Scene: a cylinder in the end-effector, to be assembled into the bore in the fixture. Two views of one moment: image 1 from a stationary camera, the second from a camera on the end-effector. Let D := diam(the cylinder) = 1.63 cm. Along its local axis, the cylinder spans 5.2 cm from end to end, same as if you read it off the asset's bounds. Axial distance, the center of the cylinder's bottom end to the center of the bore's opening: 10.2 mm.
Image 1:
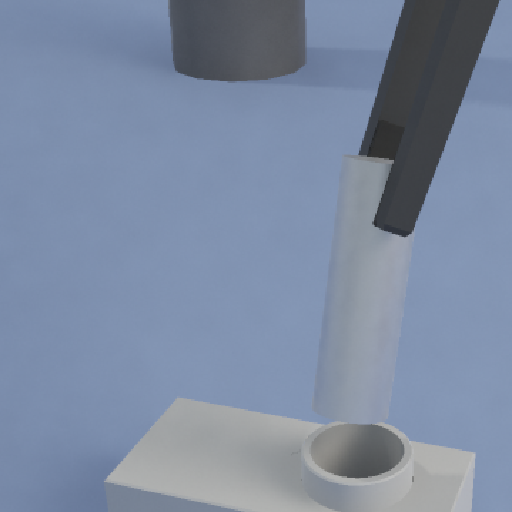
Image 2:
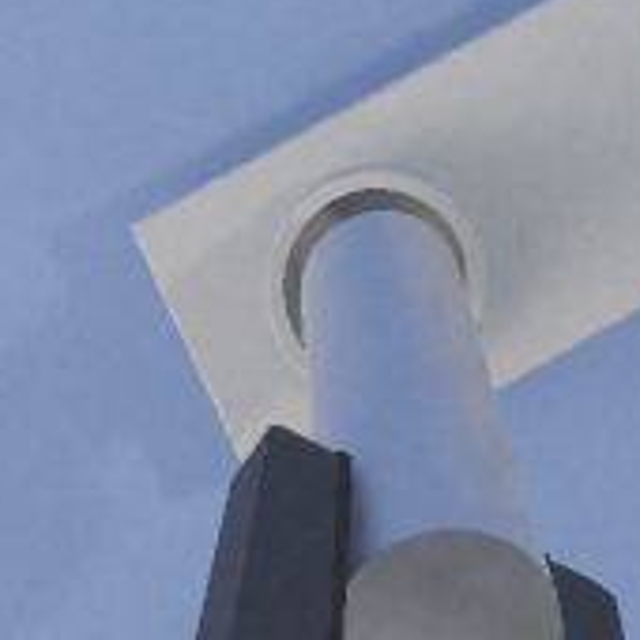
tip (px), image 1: [350, 411]
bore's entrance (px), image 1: [357, 449]
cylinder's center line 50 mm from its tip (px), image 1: [381, 172]
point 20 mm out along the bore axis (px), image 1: [357, 370]
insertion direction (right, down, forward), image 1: [-0.01, 0.86, 0.52]
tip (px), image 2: [380, 287]
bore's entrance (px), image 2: [376, 285]
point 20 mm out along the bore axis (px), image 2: [370, 320]
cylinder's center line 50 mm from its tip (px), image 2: [441, 618]
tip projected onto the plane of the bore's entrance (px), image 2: [382, 271]
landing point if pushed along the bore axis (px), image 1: [350, 450]
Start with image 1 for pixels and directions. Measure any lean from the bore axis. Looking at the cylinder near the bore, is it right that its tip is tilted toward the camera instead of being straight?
Yes
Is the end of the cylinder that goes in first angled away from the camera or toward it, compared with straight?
toward
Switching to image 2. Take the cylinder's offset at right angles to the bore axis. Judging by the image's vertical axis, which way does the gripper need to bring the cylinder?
Down
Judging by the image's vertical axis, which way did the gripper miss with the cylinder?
Up
